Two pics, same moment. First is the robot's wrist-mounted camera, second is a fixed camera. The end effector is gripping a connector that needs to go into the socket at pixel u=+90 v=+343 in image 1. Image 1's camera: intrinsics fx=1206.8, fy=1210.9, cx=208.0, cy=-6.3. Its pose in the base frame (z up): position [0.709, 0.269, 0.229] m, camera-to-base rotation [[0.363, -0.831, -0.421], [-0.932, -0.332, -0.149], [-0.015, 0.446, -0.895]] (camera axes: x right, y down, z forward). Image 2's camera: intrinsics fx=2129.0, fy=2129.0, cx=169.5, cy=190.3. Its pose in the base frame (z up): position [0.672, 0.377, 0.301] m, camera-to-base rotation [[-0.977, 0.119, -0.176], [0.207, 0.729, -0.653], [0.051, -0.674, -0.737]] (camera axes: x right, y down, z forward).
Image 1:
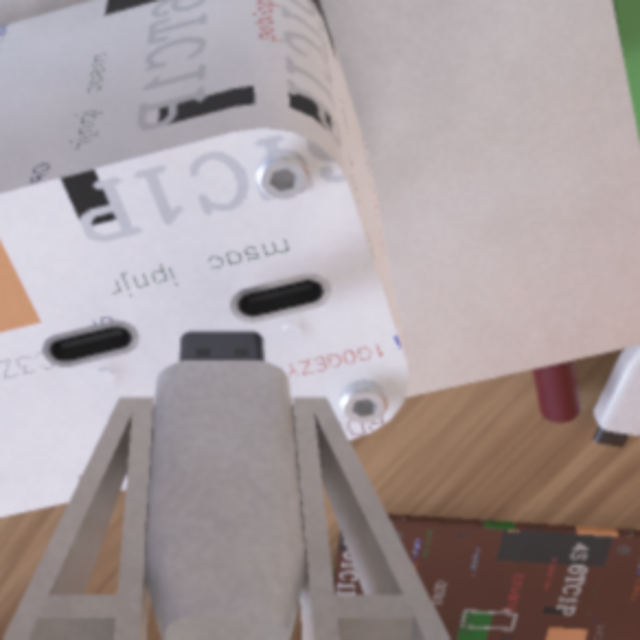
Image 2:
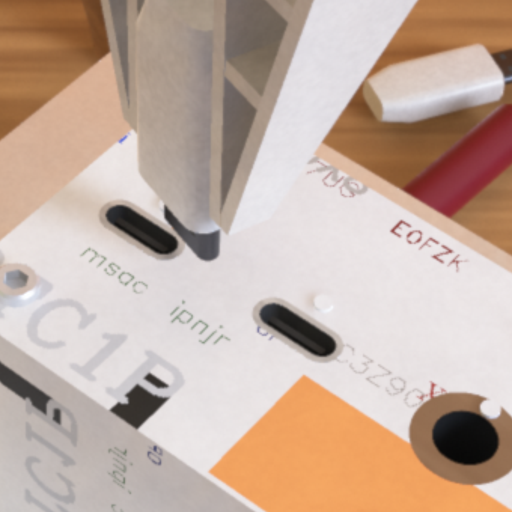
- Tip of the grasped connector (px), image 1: [221, 339]
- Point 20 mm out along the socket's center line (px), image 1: [67, 504]
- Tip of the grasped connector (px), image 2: [191, 235]
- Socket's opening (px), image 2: [297, 329]
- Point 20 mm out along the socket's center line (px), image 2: [317, 196]
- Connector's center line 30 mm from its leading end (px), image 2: [195, 21]
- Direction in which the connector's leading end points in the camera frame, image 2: [0.00, 0.67, 0.75]
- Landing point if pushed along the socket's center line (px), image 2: [189, 258]
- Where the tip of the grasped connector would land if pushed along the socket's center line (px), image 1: [221, 313]

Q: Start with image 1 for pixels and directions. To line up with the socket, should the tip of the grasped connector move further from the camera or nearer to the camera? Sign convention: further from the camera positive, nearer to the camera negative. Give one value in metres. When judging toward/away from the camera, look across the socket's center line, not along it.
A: 0.0052

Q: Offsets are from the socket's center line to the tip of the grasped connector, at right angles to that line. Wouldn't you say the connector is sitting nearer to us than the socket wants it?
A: Yes

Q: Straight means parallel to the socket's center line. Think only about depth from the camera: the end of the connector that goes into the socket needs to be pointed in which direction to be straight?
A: Toward the camera

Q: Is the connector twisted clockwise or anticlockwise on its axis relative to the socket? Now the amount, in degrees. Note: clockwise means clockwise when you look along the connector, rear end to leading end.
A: Clockwise, 18 deg

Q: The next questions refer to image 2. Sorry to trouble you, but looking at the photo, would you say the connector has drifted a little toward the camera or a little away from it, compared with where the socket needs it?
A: away

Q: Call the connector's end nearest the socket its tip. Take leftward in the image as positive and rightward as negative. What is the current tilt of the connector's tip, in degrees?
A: -3°
